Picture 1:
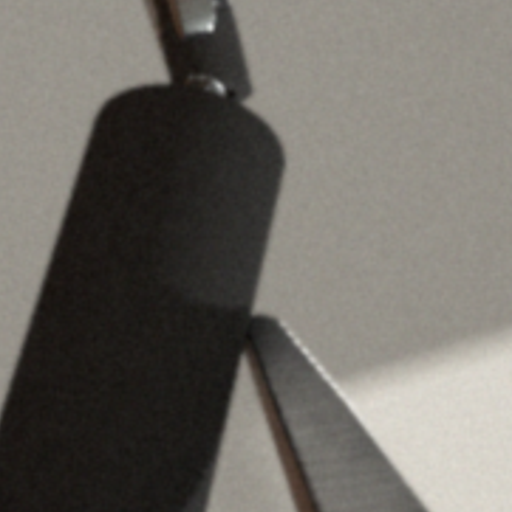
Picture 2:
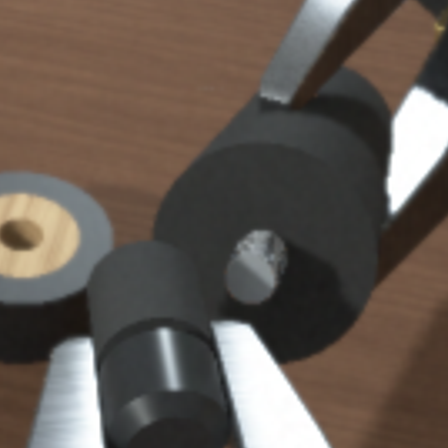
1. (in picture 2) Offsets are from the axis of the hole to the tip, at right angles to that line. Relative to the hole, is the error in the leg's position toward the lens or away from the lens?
Away from the lens
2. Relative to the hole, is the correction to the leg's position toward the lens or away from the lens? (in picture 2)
Toward the lens
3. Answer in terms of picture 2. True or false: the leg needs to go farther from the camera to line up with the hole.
False
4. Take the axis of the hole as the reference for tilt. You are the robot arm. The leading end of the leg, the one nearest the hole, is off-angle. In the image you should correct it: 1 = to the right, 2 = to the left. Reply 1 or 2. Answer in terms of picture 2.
1
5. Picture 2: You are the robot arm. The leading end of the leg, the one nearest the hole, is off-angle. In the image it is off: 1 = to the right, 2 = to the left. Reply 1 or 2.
2
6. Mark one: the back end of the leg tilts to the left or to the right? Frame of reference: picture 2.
right
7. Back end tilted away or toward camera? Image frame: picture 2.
away
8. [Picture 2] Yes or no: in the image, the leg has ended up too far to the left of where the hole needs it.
No
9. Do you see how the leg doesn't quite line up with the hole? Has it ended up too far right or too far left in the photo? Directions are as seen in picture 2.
It's ended up too far right.
